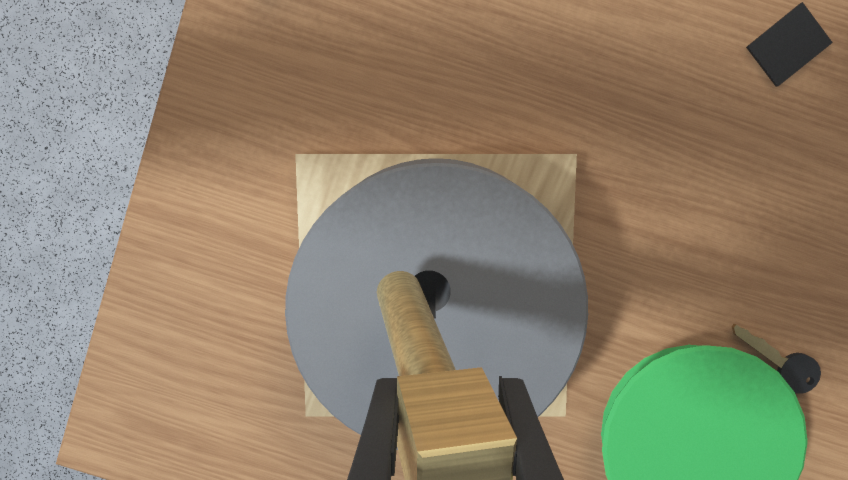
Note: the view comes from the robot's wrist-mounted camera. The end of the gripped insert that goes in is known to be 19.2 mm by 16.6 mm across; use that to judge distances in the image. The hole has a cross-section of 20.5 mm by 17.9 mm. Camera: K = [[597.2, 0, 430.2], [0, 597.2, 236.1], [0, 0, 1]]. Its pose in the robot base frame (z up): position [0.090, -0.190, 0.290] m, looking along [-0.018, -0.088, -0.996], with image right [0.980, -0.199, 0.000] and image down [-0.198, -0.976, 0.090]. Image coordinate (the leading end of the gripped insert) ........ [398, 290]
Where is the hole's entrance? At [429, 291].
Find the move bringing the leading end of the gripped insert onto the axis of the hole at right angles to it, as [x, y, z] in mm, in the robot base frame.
[10.1, -8.0, -0.5]
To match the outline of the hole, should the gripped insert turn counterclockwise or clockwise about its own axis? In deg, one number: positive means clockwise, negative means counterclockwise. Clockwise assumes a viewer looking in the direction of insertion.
0
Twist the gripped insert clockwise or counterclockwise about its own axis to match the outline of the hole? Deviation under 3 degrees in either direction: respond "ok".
ok
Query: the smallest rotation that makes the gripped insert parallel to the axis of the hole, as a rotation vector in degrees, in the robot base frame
[-15, -9, -1]
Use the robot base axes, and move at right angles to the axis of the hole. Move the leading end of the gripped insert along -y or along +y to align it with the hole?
-y
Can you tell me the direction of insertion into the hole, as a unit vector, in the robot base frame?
[0.02, 0.08, -1.00]
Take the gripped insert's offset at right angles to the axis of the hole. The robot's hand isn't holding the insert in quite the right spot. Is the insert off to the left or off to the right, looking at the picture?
It's off to the left.
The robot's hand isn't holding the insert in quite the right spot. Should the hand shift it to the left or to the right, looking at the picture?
It should shift it to the right.
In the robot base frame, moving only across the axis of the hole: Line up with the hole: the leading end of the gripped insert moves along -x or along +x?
+x
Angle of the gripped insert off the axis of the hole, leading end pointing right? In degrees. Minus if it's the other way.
-12
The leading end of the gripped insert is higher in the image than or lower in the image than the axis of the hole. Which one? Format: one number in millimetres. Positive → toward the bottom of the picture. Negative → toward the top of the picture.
-5.9
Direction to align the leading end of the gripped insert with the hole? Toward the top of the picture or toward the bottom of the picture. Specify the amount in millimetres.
5.9 mm down
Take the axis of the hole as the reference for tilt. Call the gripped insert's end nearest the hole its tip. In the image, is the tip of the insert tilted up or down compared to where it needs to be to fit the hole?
up
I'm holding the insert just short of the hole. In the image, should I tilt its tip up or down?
Down
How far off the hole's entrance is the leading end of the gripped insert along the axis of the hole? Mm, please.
20.1 mm
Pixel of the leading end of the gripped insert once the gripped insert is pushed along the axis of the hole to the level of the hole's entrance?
[401, 277]
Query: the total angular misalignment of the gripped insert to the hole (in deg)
18
